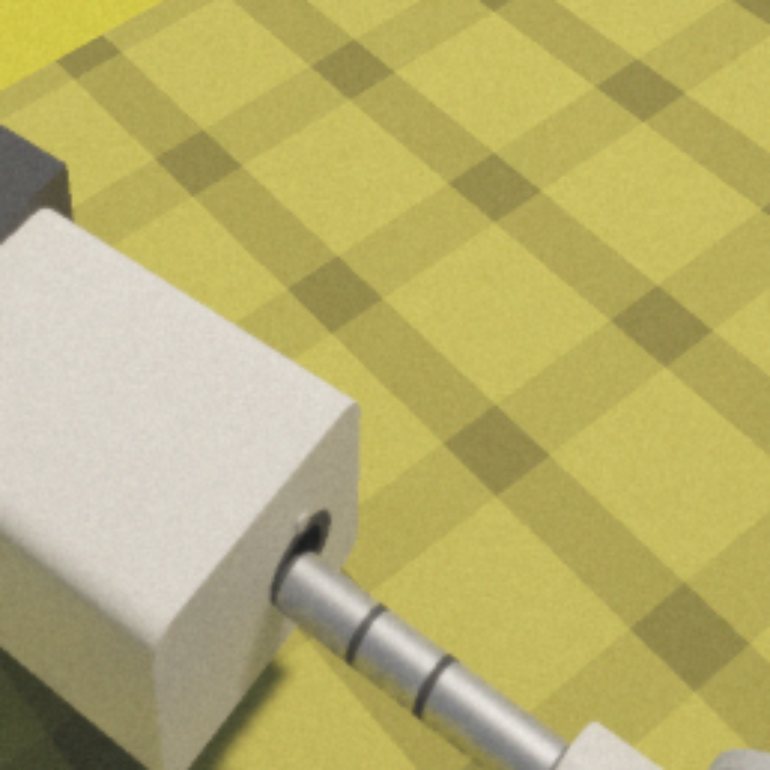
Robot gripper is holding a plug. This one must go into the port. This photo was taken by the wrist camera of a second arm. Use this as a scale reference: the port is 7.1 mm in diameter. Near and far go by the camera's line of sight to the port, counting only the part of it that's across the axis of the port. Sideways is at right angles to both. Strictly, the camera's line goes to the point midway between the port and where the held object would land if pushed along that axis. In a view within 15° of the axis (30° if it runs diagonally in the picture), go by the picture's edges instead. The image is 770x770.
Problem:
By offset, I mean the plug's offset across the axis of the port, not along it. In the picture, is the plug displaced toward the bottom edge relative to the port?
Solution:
Yes

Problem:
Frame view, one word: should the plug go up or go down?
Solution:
up

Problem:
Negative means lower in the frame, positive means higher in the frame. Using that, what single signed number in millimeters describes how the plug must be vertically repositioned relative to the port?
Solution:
+2.1 mm

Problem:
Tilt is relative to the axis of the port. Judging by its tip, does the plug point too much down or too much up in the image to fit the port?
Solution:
up

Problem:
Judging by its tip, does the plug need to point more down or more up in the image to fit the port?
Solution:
down
